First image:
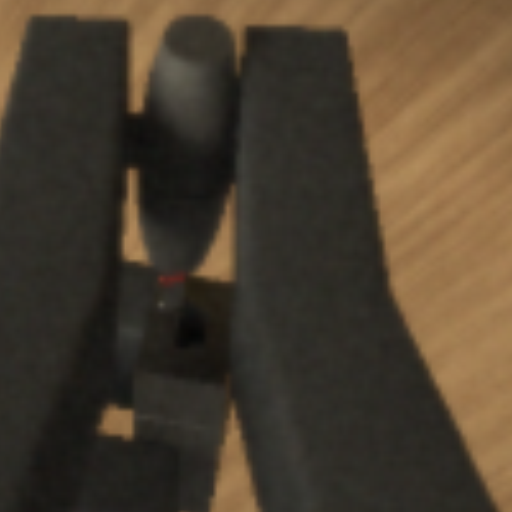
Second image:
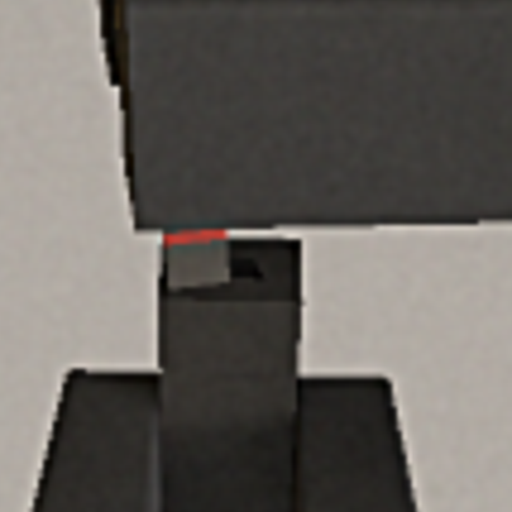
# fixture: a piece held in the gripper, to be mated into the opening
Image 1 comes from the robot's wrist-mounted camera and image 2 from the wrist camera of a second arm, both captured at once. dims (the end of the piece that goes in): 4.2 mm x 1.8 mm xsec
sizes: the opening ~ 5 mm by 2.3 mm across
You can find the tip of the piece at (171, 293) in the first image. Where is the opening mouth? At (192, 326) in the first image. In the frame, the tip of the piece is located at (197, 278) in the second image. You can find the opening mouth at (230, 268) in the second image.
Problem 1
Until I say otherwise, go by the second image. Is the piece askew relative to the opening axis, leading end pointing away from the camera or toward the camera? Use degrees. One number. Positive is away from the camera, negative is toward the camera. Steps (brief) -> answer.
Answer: If it were straight, the piece would be seen about 52° from end-on
It's seen about 53° from end-on
Its tail end leans 53 - 52 = 1° away from the camera, so its leading end points toward the camera
Answer: -1

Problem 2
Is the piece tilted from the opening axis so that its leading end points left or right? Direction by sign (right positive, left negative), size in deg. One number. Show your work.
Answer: Leading end at (197, 278)
10 mm back along its center line: (188, 153)
If it were straight, that would be at (197, 154)
The difference has a component of 8.8 px left
At about 15.49 px/mm, that's 8.8 / 15.49 = 0.6 mm
Its tail end leans asin(0.6 / 10) = 3° that way, so its leading end points right
Answer: 3

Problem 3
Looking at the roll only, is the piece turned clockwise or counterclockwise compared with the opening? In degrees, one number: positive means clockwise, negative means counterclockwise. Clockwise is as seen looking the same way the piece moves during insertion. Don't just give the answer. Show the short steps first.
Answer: Across its leading end, its midline runs from (167, 281) to (226, 274)
Matched to the opening, that would run from (167, 278) to (226, 277)
So it's rolled about 9° counterclockwise
Answer: -9

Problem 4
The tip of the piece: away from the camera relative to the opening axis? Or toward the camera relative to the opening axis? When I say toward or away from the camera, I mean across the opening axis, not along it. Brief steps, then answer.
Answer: The second image: leading end at (197, 278), opening at (230, 268)
The first image: leading end at (171, 293), opening at (192, 326)
Let g be the gap along the axis, d the offset away from the second image's camera, and s the offset to the right in the second image
s ≈ -2.4 mm
In the second image it looks -0.8 mm out along the axis: 0.79 g + 0.61 d + 0.01 s = -0.8
In the first image it looks -2.0 mm across the axis (right is positive): 0.99 d - 0.1 s = -2.0
Solving: g = 0.8 mm, d = -2.3 mm
Answer: toward

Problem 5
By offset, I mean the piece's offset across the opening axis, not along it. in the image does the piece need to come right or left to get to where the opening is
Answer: right

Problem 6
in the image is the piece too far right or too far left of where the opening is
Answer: too far left

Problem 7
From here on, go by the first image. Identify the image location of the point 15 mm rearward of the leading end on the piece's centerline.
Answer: (184, 172)

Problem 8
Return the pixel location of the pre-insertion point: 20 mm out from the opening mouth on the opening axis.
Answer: (206, 173)

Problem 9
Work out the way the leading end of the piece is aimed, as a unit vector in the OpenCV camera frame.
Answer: [-0.08, 0.69, 0.72]

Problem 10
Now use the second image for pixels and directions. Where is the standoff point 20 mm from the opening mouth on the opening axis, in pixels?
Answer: (236, 5)

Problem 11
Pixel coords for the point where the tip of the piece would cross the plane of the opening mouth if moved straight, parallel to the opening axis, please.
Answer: (197, 287)

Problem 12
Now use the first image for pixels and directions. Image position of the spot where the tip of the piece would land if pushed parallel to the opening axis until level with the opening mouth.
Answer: (171, 298)

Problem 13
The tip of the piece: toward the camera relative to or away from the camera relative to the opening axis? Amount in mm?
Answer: 2.6 mm away
